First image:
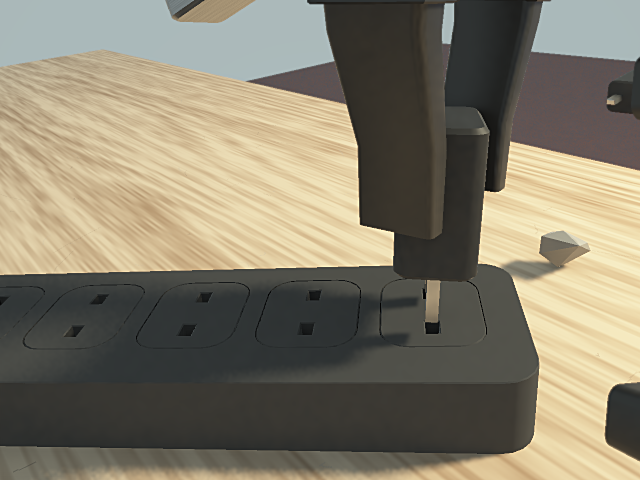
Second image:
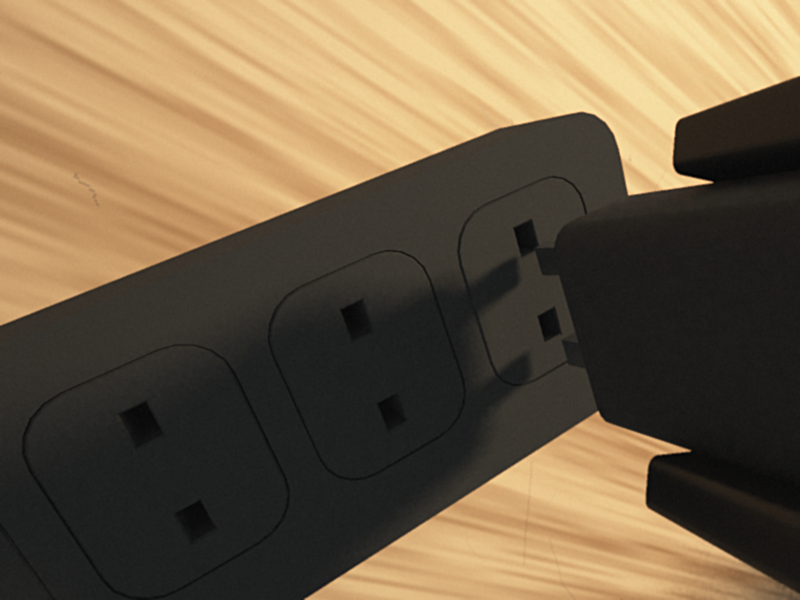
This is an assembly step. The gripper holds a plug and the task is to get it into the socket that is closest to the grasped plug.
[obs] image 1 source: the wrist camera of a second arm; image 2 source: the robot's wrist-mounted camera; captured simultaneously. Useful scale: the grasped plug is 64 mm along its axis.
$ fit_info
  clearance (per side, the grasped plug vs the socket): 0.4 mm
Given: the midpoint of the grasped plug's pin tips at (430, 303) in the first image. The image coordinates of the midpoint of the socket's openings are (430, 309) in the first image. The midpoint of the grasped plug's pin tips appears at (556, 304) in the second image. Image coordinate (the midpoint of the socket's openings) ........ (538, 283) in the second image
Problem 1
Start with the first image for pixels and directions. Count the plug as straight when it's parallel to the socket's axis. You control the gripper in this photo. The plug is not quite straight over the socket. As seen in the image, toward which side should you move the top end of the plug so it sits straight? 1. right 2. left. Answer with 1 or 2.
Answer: 2

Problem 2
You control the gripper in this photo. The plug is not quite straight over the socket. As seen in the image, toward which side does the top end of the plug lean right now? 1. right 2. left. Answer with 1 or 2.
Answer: 1

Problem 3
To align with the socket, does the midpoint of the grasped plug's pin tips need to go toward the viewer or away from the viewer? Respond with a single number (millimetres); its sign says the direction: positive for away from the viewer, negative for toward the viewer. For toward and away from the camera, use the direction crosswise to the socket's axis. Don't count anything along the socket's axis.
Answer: 4.3

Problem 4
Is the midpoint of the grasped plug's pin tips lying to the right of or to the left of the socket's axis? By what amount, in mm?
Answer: 0.0 mm

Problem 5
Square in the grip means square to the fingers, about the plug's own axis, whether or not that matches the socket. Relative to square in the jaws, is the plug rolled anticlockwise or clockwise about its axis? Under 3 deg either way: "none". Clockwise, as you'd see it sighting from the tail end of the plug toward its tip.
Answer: anticlockwise

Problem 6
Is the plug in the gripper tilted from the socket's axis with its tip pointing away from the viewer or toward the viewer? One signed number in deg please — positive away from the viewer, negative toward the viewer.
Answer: -5

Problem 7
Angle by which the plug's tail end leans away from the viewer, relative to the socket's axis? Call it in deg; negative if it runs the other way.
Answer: 5

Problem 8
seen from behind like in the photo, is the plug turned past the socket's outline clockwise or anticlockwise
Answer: clockwise

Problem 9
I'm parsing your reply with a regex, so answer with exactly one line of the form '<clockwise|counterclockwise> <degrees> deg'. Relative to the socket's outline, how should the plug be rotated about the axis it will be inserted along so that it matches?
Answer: counterclockwise 2 deg

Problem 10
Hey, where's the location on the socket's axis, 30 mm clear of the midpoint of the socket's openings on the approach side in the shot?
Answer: (429, 232)

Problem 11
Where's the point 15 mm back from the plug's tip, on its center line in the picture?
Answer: (433, 263)

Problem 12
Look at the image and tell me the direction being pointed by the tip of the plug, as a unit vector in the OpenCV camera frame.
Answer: [0.01, 0.94, 0.35]

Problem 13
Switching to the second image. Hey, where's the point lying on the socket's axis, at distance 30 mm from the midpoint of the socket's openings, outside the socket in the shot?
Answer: (643, 306)

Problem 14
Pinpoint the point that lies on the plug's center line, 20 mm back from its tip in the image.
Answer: (628, 310)

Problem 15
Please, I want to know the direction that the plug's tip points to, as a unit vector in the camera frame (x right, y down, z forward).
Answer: [-0.43, -0.05, 0.90]

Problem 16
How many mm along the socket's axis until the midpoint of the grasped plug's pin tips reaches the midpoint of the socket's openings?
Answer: 5.0 mm

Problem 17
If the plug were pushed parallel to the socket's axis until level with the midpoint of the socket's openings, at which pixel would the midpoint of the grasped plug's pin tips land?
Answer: (542, 300)

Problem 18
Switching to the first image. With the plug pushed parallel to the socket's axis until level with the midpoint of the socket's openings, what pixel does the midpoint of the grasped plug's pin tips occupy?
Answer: (430, 316)

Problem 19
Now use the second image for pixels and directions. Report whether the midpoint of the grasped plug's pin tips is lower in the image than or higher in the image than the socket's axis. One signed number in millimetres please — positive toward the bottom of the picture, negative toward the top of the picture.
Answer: 3.6

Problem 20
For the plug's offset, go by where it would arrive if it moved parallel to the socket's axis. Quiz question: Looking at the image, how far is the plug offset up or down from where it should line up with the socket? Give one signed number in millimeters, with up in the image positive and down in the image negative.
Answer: -3.6 mm
